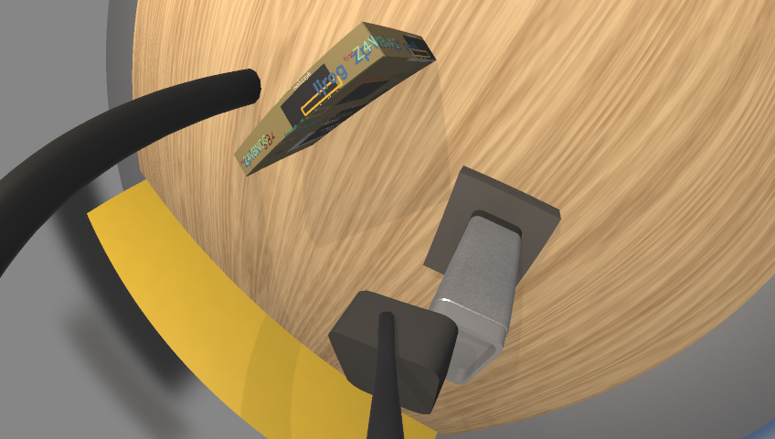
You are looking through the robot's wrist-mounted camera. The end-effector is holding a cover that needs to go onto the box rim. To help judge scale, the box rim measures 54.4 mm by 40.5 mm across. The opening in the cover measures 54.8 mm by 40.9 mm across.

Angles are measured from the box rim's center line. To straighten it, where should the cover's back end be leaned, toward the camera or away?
It should be leaned toward the camera.

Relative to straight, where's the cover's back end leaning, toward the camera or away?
It's leaning away from the camera.

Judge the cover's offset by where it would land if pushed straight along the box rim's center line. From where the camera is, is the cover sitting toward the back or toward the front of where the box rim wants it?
front

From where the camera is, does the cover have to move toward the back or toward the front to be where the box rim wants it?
back

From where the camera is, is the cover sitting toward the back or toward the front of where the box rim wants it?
front

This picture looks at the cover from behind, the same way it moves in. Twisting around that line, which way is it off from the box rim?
Counterclockwise.

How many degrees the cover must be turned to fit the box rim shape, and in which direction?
14° clockwise

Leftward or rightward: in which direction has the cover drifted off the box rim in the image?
Leftward

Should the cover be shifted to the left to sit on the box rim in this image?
No
